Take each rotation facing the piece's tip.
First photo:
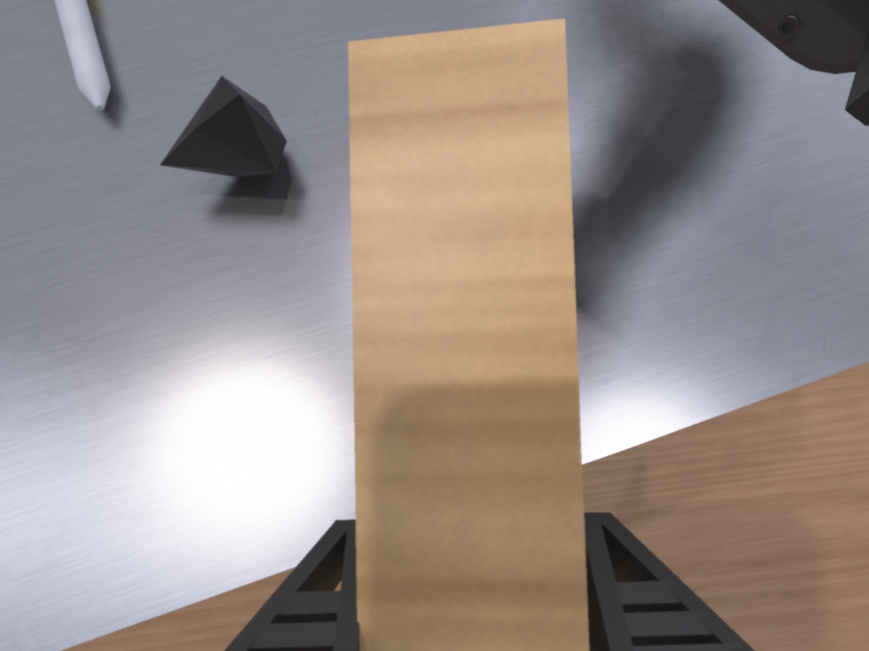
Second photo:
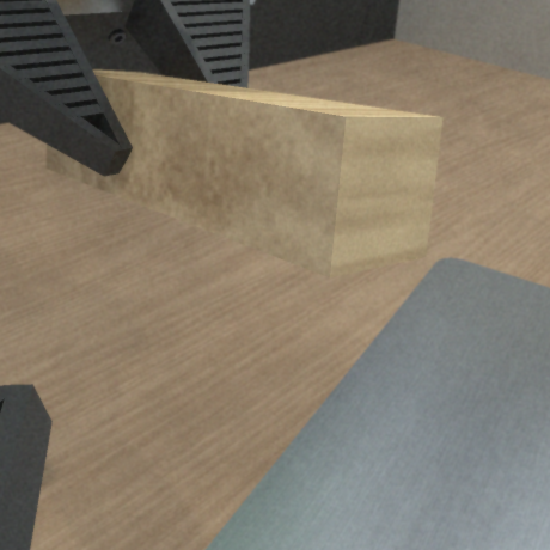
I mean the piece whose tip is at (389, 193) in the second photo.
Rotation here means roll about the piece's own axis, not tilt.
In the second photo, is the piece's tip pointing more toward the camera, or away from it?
toward

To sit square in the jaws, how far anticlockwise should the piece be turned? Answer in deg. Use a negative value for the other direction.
9

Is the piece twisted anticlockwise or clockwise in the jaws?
clockwise
